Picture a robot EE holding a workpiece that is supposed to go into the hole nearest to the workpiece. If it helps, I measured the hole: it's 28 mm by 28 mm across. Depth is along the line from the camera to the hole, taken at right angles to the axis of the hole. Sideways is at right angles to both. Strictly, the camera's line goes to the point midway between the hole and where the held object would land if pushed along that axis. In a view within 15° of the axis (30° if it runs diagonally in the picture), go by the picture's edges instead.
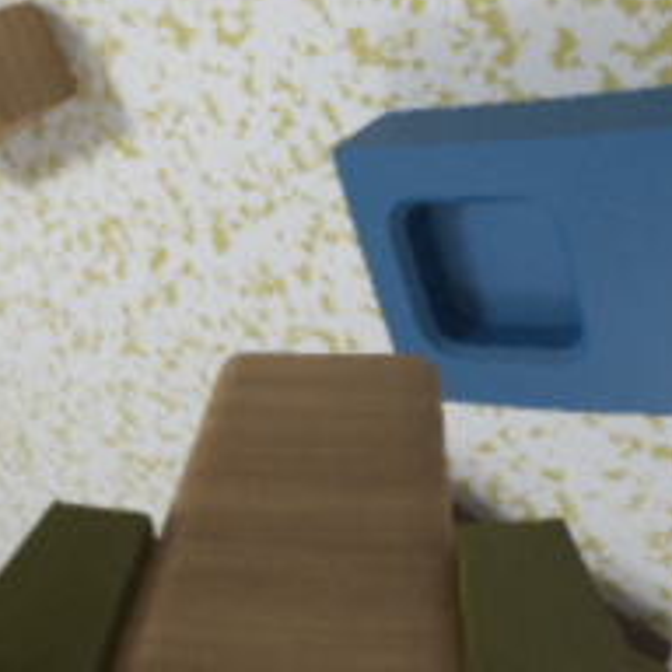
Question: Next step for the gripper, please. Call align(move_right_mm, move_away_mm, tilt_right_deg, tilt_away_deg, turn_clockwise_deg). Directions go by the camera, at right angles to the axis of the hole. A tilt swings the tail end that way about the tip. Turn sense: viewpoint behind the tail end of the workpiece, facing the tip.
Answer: align(0.4, 5.0, -20, 26, -13)

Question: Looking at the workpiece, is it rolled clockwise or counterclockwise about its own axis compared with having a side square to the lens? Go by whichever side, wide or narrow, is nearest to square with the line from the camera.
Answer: Counterclockwise
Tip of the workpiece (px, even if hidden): (333,439)
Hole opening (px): (486,284)
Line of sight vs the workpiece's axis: 35°
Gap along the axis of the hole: 46.3 mm
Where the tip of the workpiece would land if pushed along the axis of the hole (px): (499,265)
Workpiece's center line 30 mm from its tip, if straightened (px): (172,591)
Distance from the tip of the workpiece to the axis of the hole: 5.0 mm
